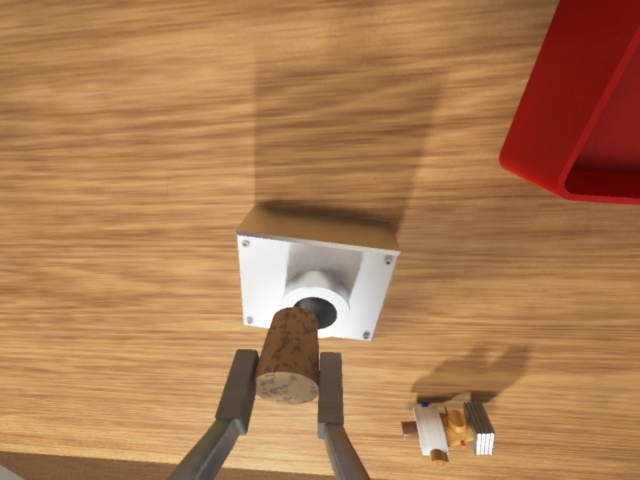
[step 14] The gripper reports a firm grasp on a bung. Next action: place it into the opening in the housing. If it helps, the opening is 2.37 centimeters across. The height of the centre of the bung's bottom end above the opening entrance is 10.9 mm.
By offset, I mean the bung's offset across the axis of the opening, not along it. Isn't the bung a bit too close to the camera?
Yes
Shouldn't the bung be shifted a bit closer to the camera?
No
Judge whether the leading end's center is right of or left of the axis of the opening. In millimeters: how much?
Left, 9 mm
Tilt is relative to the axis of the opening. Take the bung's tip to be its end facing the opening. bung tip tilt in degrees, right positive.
-3
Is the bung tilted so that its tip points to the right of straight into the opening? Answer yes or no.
no
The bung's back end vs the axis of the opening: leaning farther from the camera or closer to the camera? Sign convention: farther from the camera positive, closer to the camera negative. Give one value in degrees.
4
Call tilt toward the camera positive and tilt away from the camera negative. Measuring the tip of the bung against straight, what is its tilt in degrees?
+4°
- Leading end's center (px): (295, 321)
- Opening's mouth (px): (314, 314)
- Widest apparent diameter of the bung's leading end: 46 px
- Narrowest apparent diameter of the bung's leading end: 29 px
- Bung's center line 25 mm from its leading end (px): (287, 376)
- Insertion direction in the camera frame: [0.07, -0.51, 0.86]
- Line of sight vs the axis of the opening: 47°
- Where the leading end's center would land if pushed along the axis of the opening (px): (298, 304)
